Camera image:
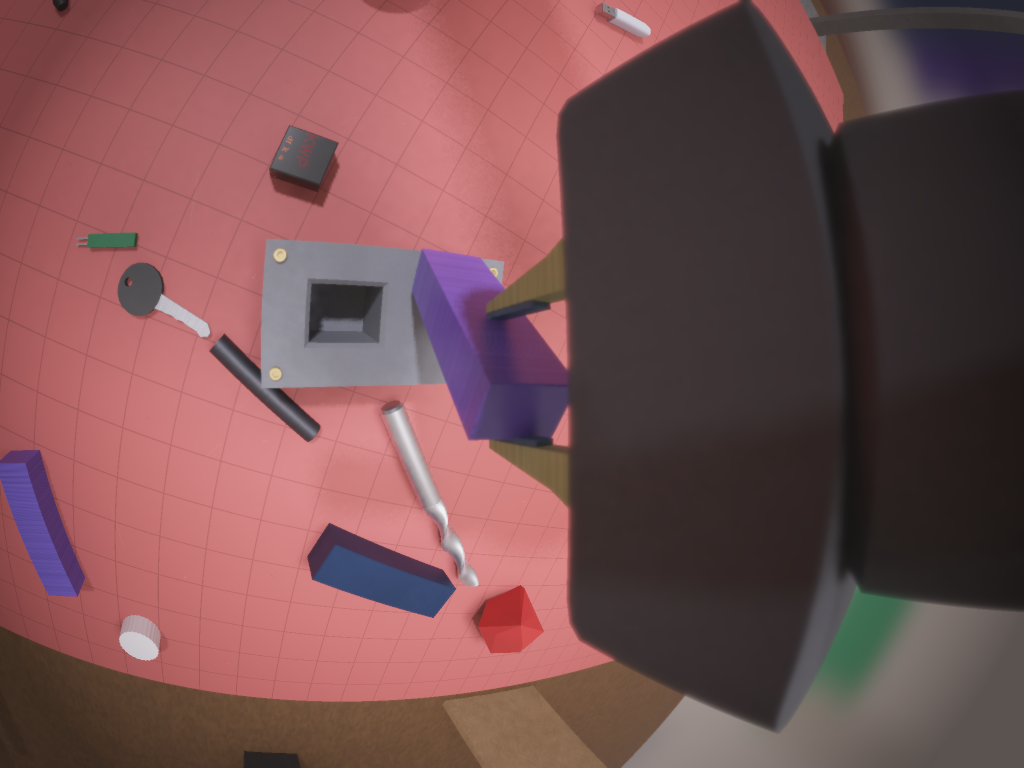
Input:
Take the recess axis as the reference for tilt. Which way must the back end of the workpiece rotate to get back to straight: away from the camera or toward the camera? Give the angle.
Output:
Away from the camera, 3°
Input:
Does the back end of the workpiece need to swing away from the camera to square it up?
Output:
Yes
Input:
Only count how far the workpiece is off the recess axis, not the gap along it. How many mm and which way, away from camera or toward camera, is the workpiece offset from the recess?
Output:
32.5 mm away from the camera.
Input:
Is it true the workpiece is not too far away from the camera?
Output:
No
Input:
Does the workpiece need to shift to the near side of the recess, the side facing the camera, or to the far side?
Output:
near
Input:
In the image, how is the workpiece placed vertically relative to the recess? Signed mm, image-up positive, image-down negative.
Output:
+21.6 mm
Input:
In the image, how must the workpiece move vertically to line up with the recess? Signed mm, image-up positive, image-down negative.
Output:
-21.6 mm
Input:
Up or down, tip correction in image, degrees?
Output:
Down 24°
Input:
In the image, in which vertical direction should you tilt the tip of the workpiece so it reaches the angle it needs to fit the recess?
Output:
Down
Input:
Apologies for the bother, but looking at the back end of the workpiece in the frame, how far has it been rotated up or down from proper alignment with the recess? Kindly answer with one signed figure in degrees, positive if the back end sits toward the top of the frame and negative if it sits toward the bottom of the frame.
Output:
-24°
